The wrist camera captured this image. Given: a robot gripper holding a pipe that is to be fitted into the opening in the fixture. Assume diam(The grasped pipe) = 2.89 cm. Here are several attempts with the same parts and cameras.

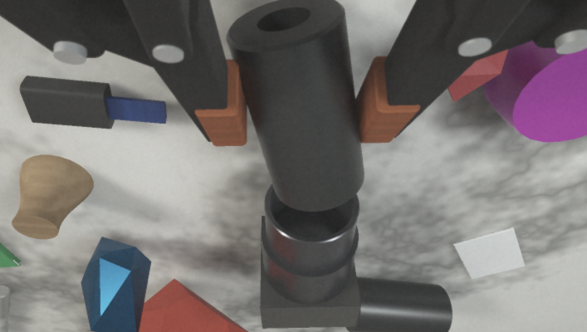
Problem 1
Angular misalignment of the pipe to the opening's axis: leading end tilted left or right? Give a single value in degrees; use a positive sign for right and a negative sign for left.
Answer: 12

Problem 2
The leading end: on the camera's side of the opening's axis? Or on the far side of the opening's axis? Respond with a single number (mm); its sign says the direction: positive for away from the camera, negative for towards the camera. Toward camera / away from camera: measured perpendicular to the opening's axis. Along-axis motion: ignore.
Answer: -1.8

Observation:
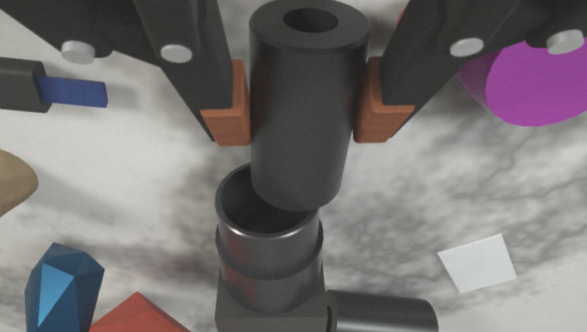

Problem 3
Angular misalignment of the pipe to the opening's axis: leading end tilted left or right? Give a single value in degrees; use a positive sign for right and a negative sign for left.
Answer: -3

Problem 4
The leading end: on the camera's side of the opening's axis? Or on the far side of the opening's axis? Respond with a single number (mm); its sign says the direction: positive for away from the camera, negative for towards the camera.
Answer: 6.6

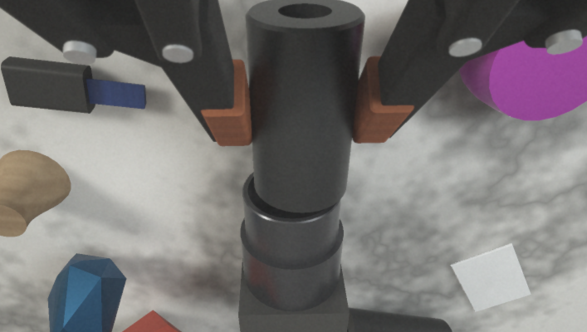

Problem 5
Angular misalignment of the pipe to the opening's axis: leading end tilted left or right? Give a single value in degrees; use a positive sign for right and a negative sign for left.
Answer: -1

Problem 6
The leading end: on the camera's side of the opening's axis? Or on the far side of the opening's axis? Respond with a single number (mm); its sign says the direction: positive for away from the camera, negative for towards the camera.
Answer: -4.9

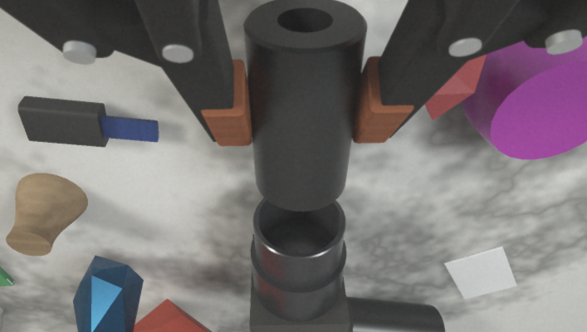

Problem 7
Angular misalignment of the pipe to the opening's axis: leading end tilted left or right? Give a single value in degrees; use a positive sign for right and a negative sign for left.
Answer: 0

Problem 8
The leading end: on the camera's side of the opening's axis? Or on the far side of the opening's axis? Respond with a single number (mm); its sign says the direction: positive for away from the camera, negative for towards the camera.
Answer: 0.0

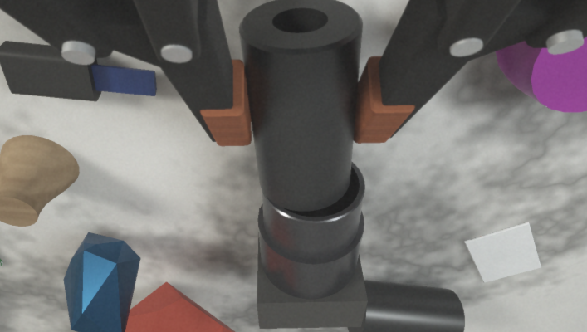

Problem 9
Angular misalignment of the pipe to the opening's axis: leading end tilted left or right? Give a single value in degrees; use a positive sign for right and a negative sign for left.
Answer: 3

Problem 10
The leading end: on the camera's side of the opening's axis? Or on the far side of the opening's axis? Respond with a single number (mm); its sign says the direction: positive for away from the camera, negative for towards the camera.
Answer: 1.1

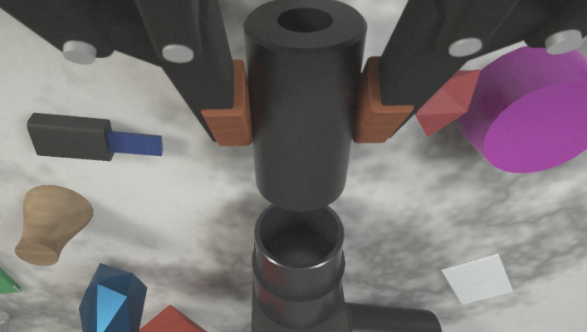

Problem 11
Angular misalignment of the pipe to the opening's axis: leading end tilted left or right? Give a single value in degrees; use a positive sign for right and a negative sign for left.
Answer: 0

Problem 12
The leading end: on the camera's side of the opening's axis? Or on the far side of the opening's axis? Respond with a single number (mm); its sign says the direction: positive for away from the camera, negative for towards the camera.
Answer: 0.0

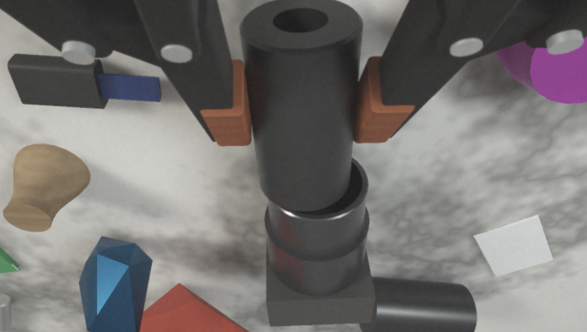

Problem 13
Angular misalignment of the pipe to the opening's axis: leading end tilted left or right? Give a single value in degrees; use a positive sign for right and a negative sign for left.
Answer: 0

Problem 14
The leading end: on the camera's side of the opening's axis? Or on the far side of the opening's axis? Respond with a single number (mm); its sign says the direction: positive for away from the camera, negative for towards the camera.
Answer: -0.5
